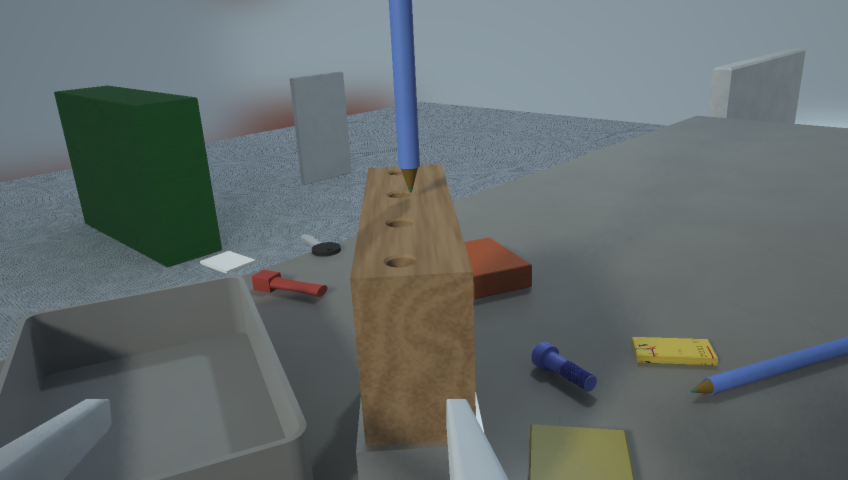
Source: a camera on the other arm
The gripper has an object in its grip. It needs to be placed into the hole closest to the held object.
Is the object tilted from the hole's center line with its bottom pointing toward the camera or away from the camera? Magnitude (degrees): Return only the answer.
0°
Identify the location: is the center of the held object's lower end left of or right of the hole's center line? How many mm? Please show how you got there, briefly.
Bottom at (410, 192), hole at (399, 194)
Gap along the axis ≈ 1.8 mm
Pushed straight in, it lands at (410, 197)
Its miss has a component of 11.3 px right
Scale that way ≈ 2.77 px/mm
Offset = 11.3 / 2.77 = 4.1 mm
Answer: Right, 4.1 mm
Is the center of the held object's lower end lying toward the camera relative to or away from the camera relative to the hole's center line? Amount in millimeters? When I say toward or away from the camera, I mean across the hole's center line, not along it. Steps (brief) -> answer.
Bottom at (410, 192), hole at (399, 194)
Gap along the axis ≈ 1.8 mm
Pushed straight in, it lands at (410, 197)
Its miss has a component of 3.8 px toward the camera
Scale that way ≈ 0.77 px/mm
Offset = 3.8 / 0.77 = 4.9 mm
Answer: Toward, 4.9 mm
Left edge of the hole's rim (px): (388, 194)
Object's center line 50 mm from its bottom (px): (402, 46)
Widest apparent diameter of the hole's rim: 22 px
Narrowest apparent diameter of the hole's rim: 6 px
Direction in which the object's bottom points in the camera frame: [0.04, 0.94, 0.34]
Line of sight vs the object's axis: 74°
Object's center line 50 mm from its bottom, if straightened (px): (402, 46)
